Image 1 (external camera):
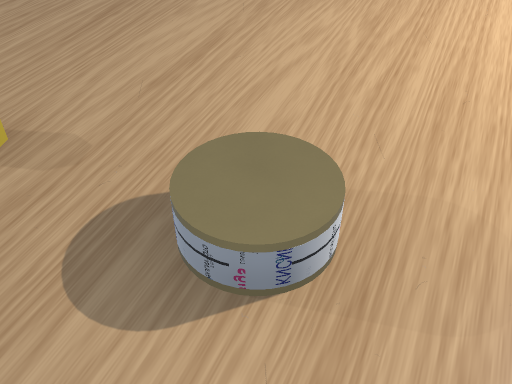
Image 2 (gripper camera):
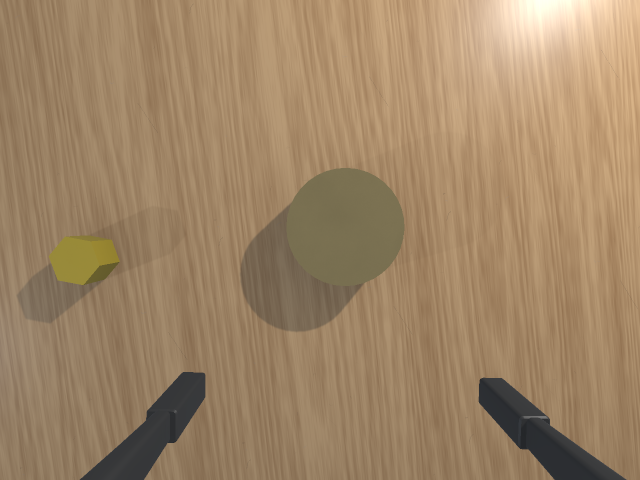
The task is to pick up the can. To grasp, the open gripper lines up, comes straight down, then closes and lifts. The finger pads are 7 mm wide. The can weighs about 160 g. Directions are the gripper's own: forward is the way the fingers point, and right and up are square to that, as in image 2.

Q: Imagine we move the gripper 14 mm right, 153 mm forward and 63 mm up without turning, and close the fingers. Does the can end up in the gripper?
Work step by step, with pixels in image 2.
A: Open fingertips: (284, 219) and (418, 222)
Their height above the table: 23 mm
Way in: clear.
The fingers overlap it by 12 mm from their tips.
Width at the pads: 84 mm
Once gripped, the pads press on it about 5° from head-on.
Weight: about 160 g
Center of mass: (343, 227), 5 mm horizontally from the middle of where it's gripped
The pads can hold that.
Answer: Yes.

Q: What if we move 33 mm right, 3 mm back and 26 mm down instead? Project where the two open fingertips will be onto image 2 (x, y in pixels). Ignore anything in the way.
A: (292, 460) and (568, 465)

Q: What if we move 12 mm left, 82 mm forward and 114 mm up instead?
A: (227, 126) and (406, 130)
